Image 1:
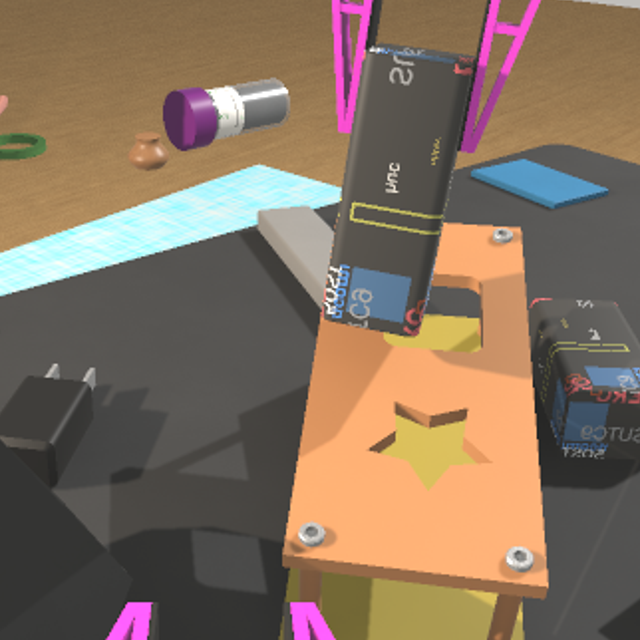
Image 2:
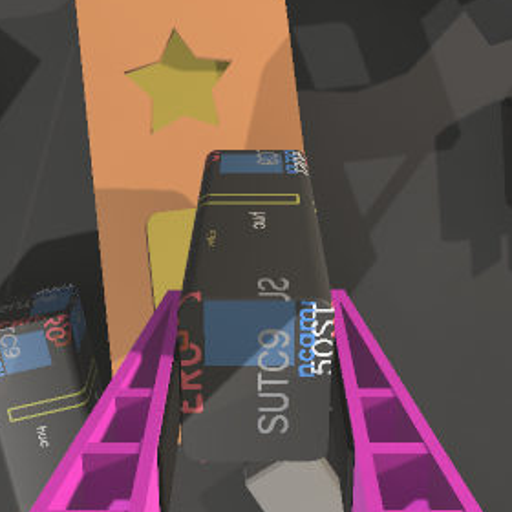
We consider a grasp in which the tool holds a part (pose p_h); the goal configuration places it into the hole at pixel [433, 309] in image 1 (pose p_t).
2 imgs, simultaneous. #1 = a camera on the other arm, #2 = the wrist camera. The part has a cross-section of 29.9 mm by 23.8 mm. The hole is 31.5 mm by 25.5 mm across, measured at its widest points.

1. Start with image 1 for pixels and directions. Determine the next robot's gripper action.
Swing the part's rear end 5° to the left and 21° toward the viewer, pivoting on its tip. Turn it 6° anticlockwise, as seen from its rear end. Move the part 14.8 mm to the right and 15.1 mm away from the viewer. Then guide it straight in.
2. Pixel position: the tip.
[375, 310]
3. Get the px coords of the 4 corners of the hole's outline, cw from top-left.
[388, 270], [481, 277], [483, 353], [382, 345]
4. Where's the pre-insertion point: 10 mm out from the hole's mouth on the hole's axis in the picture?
[437, 280]
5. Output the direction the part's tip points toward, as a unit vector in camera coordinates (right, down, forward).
[-0.11, 0.92, 0.36]
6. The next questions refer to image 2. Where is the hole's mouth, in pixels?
[201, 271]
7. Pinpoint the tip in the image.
[256, 207]
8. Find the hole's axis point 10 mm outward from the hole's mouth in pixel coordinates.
[200, 277]
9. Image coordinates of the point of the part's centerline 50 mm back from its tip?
[256, 332]
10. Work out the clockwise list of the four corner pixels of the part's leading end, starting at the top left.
[205, 148], [306, 148], [304, 263], [207, 263]
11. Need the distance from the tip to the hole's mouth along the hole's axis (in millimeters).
10.7 mm
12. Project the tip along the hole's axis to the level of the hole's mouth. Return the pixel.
[253, 204]
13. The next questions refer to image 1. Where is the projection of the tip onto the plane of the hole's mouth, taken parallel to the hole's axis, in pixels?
[373, 341]
